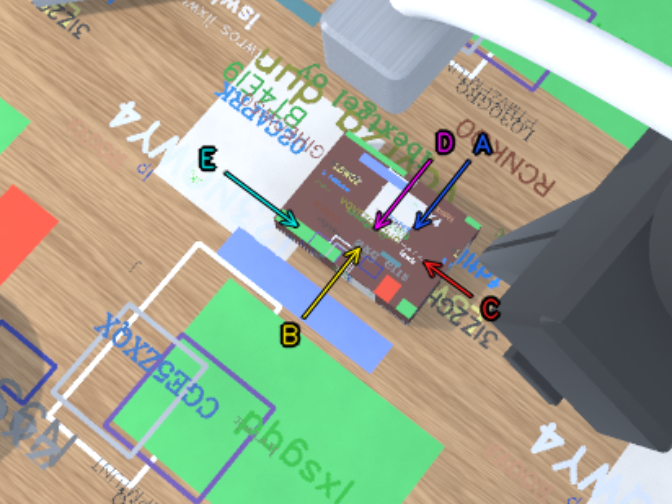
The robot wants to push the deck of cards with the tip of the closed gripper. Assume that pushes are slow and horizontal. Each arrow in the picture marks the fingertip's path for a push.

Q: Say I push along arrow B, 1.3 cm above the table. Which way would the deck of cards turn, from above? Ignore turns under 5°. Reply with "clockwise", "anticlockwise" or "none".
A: none
